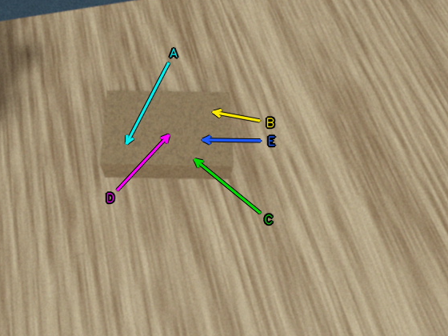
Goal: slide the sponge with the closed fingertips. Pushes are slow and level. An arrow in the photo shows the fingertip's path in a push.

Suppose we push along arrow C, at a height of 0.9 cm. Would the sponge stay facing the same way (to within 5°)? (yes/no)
no
